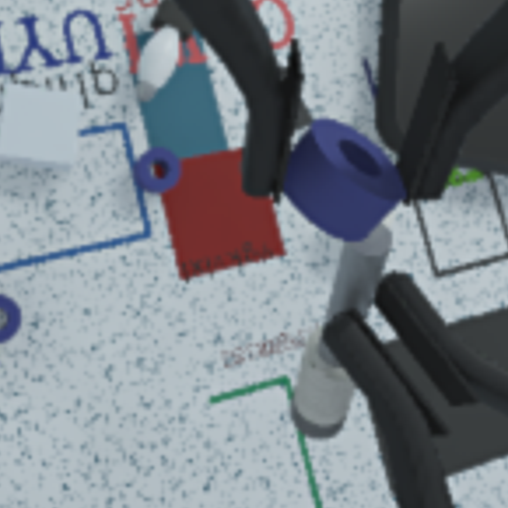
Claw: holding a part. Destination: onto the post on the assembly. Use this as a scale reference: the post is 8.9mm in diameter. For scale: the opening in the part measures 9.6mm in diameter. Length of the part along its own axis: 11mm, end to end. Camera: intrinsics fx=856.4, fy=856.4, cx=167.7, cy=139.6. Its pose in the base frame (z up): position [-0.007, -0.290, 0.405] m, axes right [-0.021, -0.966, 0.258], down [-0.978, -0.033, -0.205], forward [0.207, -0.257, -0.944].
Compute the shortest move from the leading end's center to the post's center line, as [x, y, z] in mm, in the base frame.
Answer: [-0.9, -10.0, 3.2]

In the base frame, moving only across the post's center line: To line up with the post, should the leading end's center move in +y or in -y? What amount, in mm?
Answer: -y, 10.0 mm

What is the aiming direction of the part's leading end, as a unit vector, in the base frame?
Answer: [-0.58, 0.35, -0.73]

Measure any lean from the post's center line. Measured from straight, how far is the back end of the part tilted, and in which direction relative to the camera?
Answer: 25.0°, away from the camera

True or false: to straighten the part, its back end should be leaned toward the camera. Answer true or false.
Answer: true

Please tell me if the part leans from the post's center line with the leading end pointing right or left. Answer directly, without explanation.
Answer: left

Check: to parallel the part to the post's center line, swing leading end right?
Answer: yes

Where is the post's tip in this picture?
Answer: (369, 236)

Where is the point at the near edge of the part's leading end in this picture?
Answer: (323, 232)

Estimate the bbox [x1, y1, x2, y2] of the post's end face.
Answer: [346, 218, 392, 256]

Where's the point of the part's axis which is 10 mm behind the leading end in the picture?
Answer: (355, 162)

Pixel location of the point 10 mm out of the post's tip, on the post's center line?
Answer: (378, 206)

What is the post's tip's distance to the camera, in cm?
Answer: 17.2 cm

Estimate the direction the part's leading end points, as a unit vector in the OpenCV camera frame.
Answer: [-0.52, 0.71, 0.48]

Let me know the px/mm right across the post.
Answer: 5.3

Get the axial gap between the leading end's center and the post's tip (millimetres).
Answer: 10.8 mm

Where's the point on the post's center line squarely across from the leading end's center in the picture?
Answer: (379, 203)

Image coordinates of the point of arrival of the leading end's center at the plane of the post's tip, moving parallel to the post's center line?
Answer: (315, 233)
